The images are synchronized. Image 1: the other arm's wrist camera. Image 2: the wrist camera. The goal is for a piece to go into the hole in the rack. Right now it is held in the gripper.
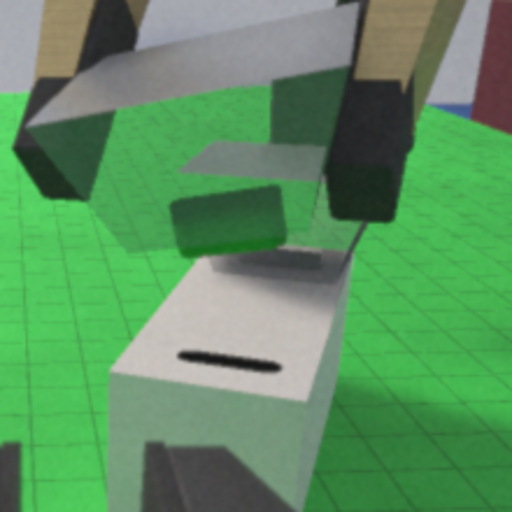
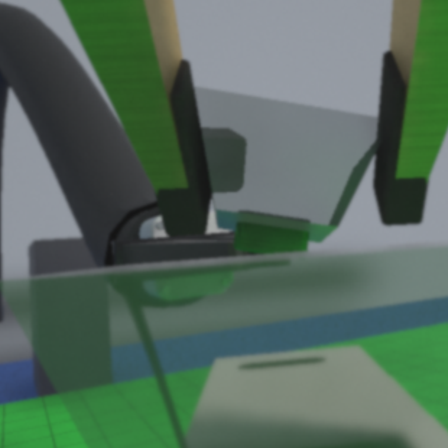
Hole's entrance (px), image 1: (228, 361)
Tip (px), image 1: (232, 248)
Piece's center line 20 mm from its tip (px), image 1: (212, 136)
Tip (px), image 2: (269, 253)
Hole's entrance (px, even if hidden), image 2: (282, 363)
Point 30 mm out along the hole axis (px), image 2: (272, 232)
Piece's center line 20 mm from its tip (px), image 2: (279, 177)
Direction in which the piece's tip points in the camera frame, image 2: [-0.12, 0.97, -0.23]
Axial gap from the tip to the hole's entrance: 25.2 mm
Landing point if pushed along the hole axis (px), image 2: (277, 355)
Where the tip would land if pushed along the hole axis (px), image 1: (222, 381)
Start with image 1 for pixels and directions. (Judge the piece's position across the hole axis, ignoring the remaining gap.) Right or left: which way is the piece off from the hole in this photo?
It's off to the left.
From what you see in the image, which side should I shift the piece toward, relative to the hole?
The right
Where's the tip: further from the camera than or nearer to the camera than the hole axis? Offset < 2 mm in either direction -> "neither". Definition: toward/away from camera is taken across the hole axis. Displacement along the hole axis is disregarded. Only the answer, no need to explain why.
Nearer
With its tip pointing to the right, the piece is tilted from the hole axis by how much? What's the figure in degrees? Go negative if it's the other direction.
13
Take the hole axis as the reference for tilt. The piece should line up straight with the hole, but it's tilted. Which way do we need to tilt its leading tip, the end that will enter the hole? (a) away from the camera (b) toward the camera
b
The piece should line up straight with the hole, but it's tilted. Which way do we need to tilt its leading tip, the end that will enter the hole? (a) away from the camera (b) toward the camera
b
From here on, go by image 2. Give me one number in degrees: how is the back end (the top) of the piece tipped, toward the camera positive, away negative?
-9°
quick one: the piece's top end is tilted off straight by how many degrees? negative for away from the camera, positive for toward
-9°
